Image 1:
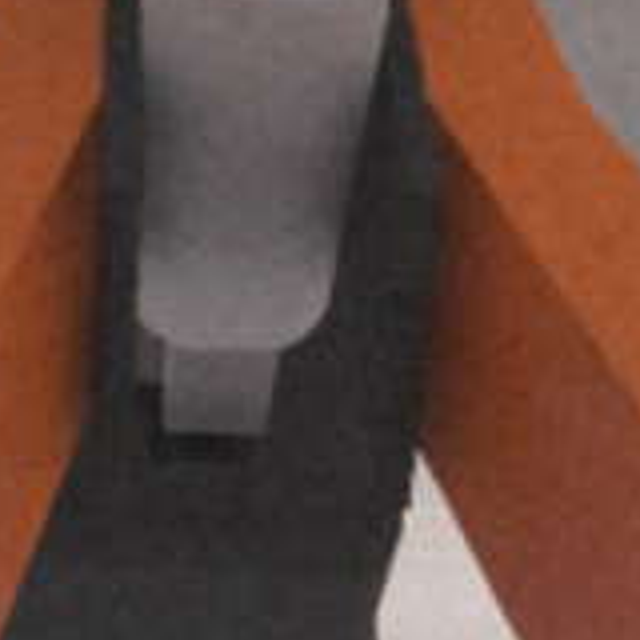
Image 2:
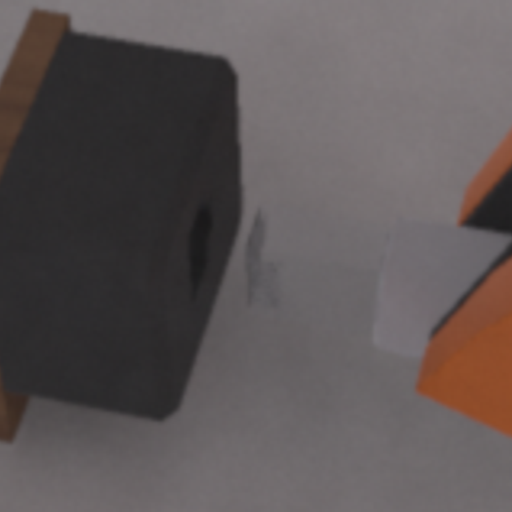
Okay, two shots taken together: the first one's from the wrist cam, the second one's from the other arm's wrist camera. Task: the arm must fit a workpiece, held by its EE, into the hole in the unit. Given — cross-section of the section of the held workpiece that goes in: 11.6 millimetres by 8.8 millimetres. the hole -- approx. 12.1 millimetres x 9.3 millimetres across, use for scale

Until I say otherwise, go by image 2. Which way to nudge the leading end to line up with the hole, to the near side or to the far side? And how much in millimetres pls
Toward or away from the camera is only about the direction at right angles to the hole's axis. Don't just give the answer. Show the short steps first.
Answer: Image 2: leading end at (254, 257), hole at (198, 248)
Image 1: leading end at (212, 348), hole at (198, 374)
Let g be the gap along the axis, d the offset away from image 2's camera, and s the offset downward in image 2
s ≈ -0.1 mm
In image 2 it looks 6.3 mm out along the axis: 0.98 g + 0.2 d = 6.3
In image 1 it looks 0.7 mm across the axis (right is positive): -0.72 d + 0.69 s = 0.7
Solving: g = 6.6 mm, d = -1.1 mm
Final answer: 1.1 mm to the far side

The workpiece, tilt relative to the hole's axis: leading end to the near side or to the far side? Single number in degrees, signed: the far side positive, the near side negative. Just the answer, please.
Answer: 0

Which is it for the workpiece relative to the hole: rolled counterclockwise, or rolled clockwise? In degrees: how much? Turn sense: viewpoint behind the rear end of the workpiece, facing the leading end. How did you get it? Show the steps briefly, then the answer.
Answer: Across its leading end, its midline runs from (244, 287) to (263, 228)
Matched to the hole, that would run from (244, 288) to (263, 228)
So it's rolled about 1° clockwise
Final answer: 1 deg clockwise
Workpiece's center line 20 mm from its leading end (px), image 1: (231, 210)
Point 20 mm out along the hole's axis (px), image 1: (215, 244)
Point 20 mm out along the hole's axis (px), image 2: (372, 281)
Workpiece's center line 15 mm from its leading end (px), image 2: (385, 282)
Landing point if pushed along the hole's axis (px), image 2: (196, 247)
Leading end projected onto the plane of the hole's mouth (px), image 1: (207, 388)

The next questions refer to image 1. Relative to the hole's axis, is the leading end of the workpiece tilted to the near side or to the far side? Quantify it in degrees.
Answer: 0 deg
